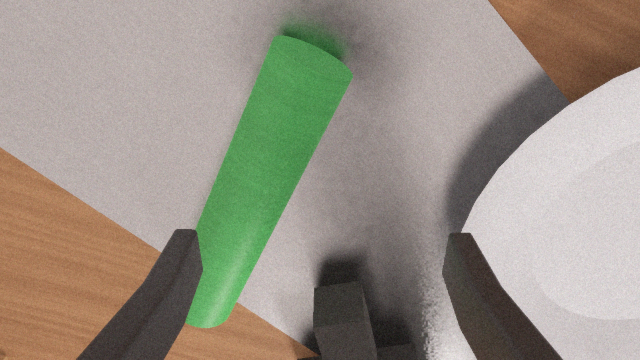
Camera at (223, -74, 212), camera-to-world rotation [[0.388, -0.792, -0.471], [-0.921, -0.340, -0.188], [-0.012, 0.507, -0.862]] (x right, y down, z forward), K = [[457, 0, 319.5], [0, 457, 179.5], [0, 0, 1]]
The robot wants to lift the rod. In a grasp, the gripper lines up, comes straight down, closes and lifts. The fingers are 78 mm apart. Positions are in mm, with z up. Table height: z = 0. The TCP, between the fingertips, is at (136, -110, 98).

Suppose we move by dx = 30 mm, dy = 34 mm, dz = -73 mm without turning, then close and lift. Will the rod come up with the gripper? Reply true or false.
false

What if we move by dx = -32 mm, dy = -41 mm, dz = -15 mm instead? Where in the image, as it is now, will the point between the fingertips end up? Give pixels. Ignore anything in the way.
(386, 318)

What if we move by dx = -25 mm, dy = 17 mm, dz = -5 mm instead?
(249, 281)
